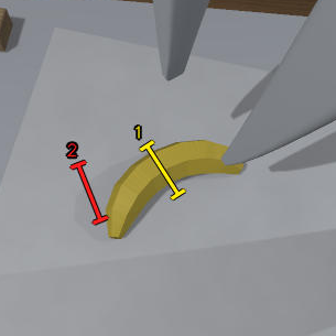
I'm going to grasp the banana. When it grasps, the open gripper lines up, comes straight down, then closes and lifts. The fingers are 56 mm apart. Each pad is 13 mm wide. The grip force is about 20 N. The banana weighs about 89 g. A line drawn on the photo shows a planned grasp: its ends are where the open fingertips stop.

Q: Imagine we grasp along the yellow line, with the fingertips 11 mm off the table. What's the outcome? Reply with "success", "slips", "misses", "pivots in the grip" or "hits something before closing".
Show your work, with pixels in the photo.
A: Open fingertips: (146, 145) and (178, 194)
Way in: clear.
The fingers overlap it by 20 mm from their tips.
Width at the pads: 35 mm
Once gripped, the pads press on it head-on.
Weight: about 89 g
Center of mass: (165, 174), 8 mm horizontally from the middle of where it's gripped
The pads can hold that.
Answer: success
